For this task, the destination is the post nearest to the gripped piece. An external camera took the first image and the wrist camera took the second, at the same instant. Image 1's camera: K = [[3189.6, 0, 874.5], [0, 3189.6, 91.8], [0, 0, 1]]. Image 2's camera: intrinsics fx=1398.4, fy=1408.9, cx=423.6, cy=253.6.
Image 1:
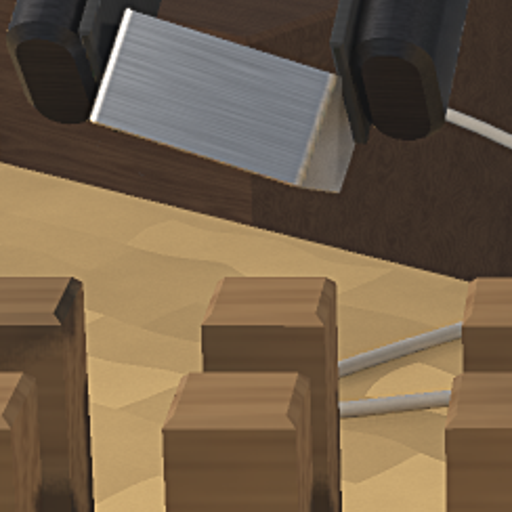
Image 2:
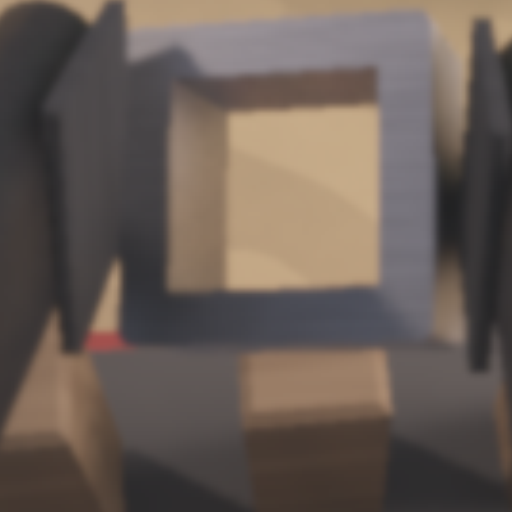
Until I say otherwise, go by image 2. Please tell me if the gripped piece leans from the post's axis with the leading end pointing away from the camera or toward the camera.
away

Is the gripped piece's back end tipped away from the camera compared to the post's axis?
no

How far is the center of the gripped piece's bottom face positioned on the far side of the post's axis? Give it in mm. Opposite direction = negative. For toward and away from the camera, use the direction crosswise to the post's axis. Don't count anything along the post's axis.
0.7

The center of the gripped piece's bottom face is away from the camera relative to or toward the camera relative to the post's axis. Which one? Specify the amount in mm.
away, 0.7 mm

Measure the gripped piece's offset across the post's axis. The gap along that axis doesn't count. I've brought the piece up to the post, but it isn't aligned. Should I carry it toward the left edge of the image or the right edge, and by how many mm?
The left edge, 1.4 mm

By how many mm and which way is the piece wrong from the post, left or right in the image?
1.4 mm right

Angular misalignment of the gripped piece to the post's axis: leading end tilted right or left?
right

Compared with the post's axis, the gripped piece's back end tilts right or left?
left

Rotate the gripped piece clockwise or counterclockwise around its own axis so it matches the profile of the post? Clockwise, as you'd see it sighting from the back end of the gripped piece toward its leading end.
counterclockwise

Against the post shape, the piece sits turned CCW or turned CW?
CW
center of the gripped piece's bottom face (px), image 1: (218, 158)
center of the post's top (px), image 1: (237, 393)
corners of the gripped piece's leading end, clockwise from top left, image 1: (86, 120), (141, 130), (341, 194), (300, 188)
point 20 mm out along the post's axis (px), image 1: (232, 267)
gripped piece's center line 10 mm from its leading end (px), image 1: (239, 92)
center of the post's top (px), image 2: (311, 348)
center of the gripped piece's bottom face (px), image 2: (320, 204)
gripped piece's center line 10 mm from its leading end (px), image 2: (292, 190)
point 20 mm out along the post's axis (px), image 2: (309, 281)
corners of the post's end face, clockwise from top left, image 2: (245, 297), (367, 287), (379, 401), (253, 412)
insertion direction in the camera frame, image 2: [-0.06, 0.46, 0.89]
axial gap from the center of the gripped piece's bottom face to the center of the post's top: 37.1 mm
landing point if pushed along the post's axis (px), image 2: (321, 343)
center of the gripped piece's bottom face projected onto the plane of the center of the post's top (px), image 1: (226, 395)

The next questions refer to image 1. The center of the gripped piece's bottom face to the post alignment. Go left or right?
right

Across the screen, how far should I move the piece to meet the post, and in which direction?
1.5 mm to the right
